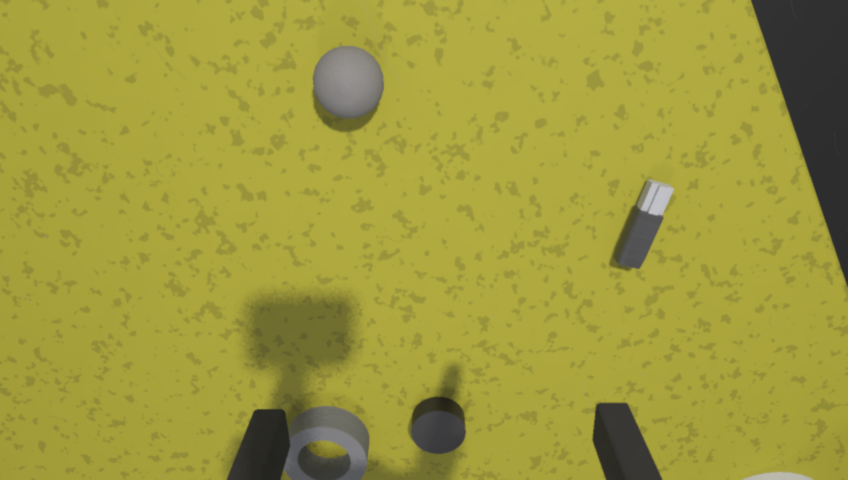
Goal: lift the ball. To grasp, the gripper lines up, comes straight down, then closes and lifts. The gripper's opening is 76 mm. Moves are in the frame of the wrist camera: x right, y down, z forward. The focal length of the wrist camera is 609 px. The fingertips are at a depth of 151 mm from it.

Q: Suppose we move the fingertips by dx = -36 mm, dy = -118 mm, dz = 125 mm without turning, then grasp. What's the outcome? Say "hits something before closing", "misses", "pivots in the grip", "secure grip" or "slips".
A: secure grip

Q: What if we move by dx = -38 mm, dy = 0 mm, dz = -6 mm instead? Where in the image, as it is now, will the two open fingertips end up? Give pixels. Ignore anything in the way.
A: (126, 435) and (442, 430)
